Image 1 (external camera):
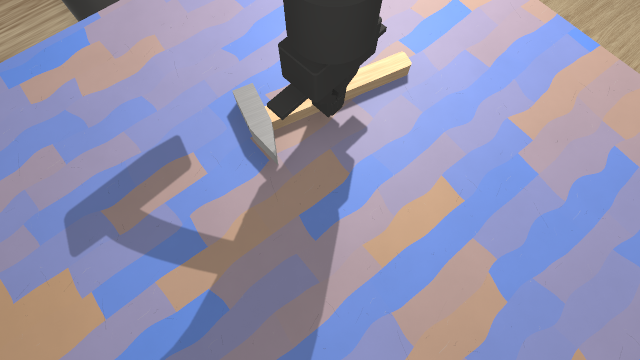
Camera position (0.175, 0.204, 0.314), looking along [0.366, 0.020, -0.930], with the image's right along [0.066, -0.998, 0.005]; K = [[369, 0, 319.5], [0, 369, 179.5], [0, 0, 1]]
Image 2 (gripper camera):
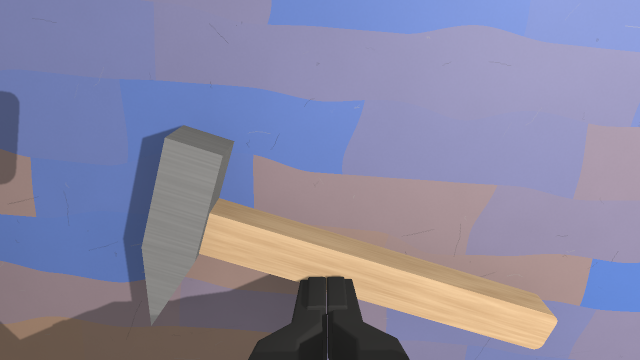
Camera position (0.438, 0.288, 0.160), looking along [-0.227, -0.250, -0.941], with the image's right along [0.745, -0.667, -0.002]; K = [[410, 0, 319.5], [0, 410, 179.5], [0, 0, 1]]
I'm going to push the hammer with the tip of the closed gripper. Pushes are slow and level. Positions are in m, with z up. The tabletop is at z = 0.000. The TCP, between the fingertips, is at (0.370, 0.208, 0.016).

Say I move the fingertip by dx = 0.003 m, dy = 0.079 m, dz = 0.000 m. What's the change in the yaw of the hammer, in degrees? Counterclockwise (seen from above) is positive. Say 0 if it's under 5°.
25

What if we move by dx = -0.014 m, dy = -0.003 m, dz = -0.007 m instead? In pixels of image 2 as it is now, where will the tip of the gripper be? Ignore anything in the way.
(307, 313)
